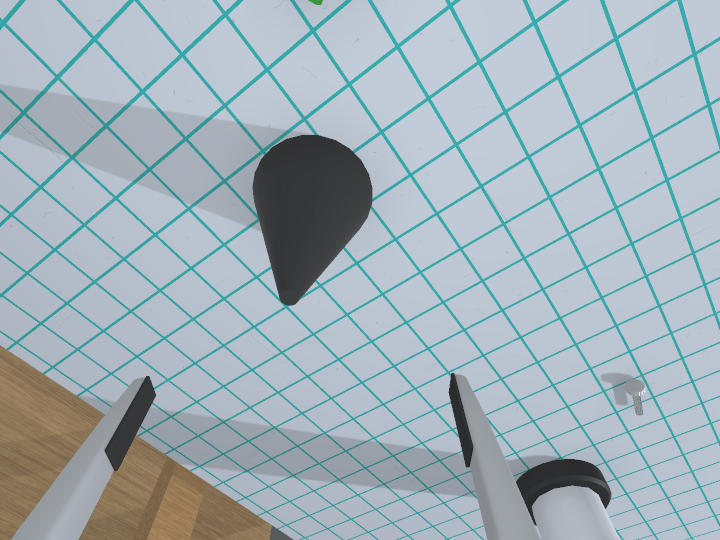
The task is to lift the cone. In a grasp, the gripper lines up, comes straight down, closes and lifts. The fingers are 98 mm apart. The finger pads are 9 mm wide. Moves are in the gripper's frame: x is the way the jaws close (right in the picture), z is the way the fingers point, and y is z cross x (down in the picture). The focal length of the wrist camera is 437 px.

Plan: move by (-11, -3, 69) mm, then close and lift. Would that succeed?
Yes.

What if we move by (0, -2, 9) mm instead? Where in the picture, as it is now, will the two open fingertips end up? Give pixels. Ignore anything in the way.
(160, 363) and (445, 360)

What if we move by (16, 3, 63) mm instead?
(244, 285) and (459, 283)

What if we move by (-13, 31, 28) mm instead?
(169, 387) and (400, 385)

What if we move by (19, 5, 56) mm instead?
(248, 299) and (467, 297)

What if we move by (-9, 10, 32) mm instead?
(168, 344) and (411, 342)

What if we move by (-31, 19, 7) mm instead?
(88, 408) and (355, 405)

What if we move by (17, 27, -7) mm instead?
(215, 454) and (495, 451)

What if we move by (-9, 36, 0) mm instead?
(152, 453) and (415, 451)
